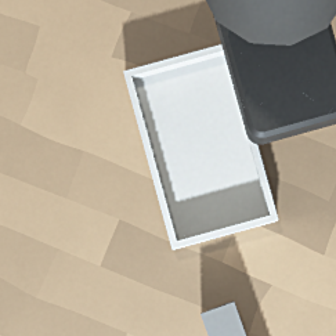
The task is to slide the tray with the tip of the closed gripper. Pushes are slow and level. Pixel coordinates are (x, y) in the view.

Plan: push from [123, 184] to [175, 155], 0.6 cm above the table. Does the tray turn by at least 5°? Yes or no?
No
